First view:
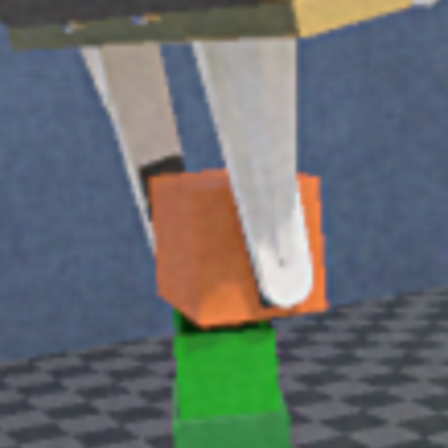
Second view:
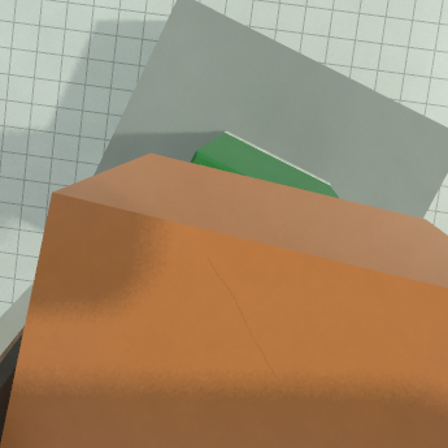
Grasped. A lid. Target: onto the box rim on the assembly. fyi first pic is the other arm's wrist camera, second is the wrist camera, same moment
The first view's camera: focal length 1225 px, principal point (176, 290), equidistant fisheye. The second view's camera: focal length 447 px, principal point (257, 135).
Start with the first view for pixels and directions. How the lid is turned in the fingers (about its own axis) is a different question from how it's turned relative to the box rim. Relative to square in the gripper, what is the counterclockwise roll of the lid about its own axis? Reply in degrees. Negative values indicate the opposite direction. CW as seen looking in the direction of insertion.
-13
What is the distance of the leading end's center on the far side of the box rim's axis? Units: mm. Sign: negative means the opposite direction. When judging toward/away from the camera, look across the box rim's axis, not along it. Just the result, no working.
-0.6
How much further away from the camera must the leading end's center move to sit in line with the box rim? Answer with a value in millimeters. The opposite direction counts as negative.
0.6
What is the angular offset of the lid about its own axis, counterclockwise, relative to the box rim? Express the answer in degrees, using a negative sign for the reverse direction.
13
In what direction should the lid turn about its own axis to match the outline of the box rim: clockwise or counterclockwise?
Clockwise
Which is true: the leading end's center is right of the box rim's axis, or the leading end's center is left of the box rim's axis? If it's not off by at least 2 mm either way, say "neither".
Right
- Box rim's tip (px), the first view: (220, 317)
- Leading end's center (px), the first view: (237, 302)
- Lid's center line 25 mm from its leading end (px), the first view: (228, 181)
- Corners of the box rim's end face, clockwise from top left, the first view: (172, 307), (262, 299), (274, 329), (174, 337)
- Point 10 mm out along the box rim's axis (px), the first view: (217, 269)
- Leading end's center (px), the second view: (264, 280)
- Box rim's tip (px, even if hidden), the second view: (247, 293)
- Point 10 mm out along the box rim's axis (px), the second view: (243, 329)
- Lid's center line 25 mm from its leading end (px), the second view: (259, 414)
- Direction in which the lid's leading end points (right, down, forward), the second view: [0.03, -0.07, 1.00]
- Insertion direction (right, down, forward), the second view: [0.03, -0.07, 1.00]
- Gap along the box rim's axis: 3.0 mm
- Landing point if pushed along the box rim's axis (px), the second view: (264, 271)
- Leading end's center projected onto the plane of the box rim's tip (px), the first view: (238, 316)
